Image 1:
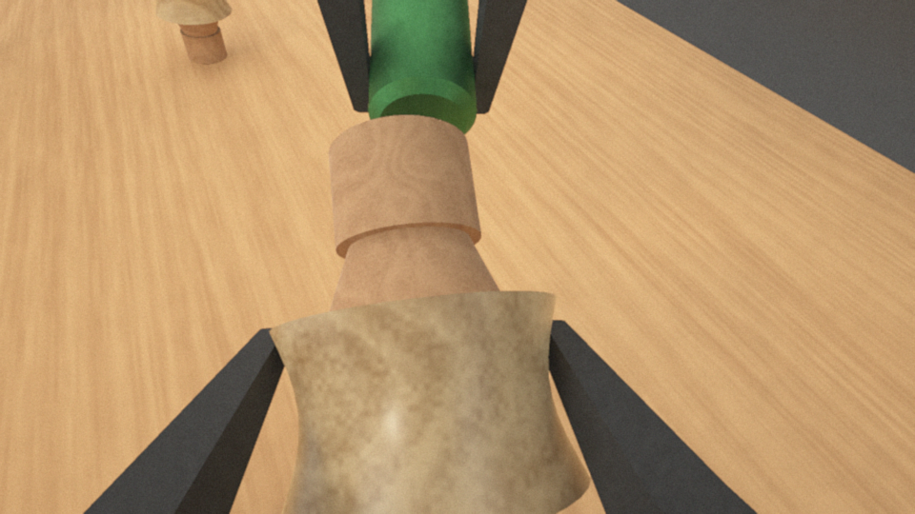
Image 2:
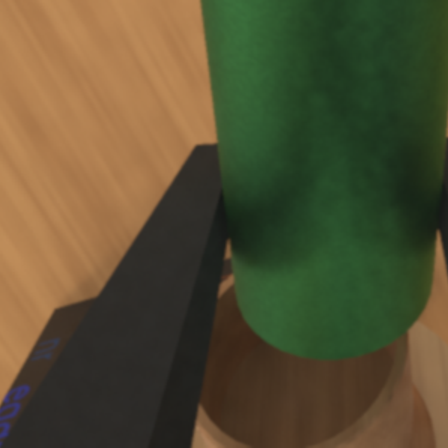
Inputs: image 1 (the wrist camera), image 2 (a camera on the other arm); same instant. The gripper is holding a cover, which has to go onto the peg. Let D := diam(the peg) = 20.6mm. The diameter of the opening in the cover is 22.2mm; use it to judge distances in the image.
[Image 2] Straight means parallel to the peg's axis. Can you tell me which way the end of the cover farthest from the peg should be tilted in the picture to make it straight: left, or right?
Left
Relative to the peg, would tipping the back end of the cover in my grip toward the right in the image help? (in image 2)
No
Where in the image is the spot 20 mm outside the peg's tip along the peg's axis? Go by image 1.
(425, 219)
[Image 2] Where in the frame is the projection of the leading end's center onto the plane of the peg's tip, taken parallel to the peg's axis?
(293, 298)
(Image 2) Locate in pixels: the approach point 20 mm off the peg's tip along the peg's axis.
(337, 396)
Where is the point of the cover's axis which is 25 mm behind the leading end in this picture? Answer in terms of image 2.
(322, 436)
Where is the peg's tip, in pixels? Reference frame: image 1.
(423, 124)
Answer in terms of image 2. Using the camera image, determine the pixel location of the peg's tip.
(335, 285)
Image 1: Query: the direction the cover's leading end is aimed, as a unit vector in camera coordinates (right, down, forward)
[-0.13, -0.97, 0.22]
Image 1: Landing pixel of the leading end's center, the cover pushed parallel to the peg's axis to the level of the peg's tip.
(399, 119)
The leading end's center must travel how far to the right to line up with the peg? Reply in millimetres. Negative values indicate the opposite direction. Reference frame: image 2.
+4.5
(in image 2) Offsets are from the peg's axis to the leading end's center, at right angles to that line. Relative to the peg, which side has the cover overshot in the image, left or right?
Left
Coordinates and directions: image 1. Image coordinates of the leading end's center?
(399, 151)
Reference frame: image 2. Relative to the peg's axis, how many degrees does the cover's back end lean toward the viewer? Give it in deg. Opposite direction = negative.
-8
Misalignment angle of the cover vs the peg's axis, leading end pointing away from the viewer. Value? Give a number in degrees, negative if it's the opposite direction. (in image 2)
-8
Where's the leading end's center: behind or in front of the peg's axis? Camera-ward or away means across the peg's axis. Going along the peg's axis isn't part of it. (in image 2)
in front
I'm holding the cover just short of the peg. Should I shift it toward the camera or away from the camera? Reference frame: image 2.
I should shift it away from the camera.
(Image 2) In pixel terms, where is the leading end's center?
(295, 341)
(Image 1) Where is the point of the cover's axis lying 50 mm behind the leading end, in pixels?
(432, 445)
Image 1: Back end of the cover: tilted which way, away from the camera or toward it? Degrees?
Away from the camera, 8°
